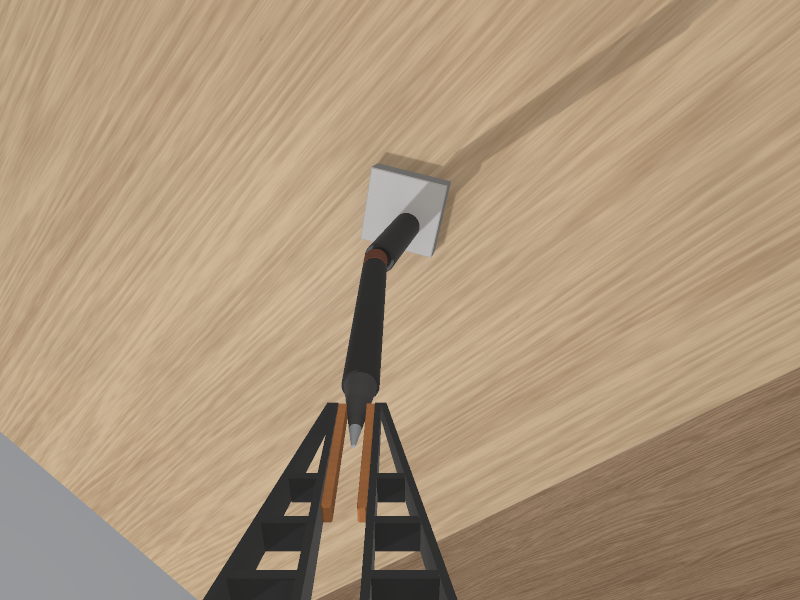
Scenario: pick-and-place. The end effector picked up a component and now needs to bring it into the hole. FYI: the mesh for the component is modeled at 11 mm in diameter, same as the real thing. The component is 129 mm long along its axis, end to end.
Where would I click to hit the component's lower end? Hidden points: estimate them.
(375, 259)
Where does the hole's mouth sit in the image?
(379, 258)
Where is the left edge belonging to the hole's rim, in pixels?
(368, 257)
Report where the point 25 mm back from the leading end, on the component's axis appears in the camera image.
(373, 279)
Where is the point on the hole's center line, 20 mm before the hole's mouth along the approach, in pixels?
(366, 274)
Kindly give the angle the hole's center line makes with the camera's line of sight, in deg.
27°
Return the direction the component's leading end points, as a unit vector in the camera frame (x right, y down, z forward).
[0.00, -0.42, 0.91]
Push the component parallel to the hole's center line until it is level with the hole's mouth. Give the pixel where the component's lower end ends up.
(377, 257)
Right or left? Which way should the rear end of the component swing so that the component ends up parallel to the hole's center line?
Left
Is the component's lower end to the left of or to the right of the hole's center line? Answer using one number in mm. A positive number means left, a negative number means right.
1.1
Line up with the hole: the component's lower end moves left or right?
Right
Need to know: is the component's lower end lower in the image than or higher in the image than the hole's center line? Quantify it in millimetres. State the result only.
Higher, 0.5 mm
